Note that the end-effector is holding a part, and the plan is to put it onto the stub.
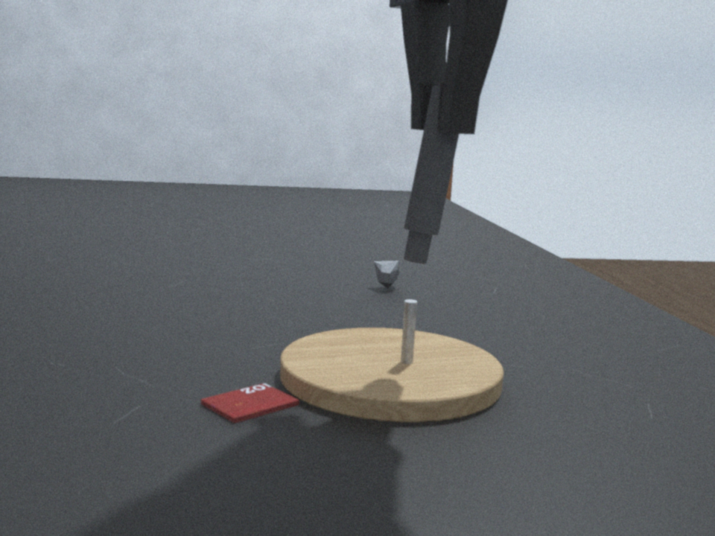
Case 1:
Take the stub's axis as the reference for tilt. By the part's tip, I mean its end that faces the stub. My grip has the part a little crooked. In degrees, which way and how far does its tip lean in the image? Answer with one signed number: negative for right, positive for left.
8°
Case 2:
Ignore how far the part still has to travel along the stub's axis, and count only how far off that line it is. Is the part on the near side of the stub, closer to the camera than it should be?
Yes
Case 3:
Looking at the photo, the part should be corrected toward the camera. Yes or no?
No
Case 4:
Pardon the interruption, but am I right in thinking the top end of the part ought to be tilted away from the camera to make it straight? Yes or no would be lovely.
No
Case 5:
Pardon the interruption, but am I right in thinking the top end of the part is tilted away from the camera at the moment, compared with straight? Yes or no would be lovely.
Yes
